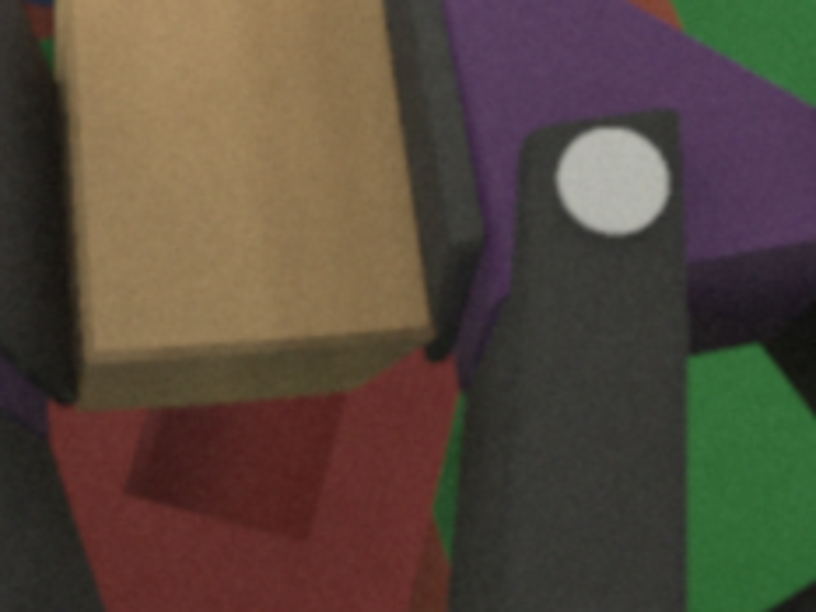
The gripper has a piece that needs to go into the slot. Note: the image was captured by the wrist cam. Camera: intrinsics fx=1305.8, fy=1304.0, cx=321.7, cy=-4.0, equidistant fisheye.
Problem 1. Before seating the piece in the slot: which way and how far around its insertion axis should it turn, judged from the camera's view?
clockwise 21.4°

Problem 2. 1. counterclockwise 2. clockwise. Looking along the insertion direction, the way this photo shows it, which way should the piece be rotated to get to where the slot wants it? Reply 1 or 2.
2

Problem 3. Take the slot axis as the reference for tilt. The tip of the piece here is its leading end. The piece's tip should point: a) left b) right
b

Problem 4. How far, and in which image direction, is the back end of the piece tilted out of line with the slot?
12.8° to the right

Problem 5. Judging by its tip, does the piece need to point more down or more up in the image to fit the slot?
down

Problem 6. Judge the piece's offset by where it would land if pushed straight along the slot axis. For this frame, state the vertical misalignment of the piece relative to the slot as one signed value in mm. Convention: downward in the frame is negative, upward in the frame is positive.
+2.8 mm
